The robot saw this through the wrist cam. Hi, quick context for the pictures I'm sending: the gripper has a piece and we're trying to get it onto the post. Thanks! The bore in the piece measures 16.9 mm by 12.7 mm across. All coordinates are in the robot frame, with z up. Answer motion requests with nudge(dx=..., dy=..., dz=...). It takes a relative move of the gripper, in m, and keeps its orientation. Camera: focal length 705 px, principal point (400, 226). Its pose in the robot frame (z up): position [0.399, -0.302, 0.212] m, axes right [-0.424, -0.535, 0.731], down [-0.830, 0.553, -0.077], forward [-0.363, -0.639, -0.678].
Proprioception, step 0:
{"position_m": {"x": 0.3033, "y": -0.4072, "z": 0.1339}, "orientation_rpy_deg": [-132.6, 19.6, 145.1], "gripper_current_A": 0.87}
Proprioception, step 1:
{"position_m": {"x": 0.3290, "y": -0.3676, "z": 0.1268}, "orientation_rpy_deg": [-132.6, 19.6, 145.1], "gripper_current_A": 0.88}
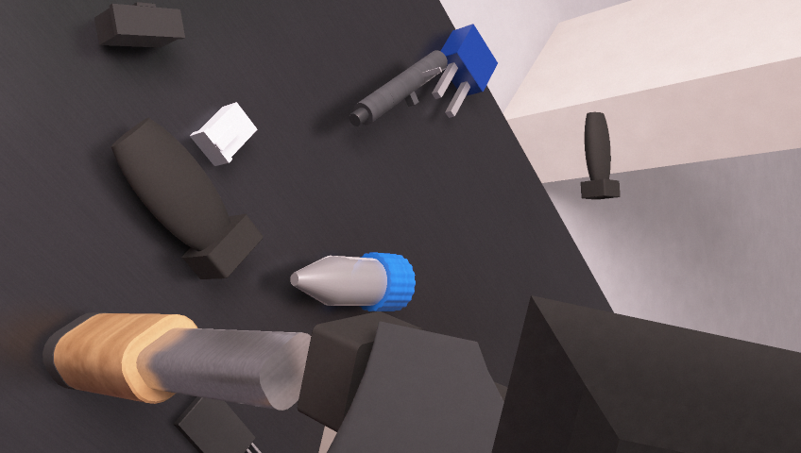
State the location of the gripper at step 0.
{"x": 0.3033, "y": -0.4072, "z": 0.1339}

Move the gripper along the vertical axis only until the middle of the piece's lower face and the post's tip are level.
nudge(dx=0.0000, dy=0.0000, dz=-0.0144)

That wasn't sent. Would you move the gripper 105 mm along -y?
nudge(dx=0.0000, dy=-0.1050, dz=0.0000)
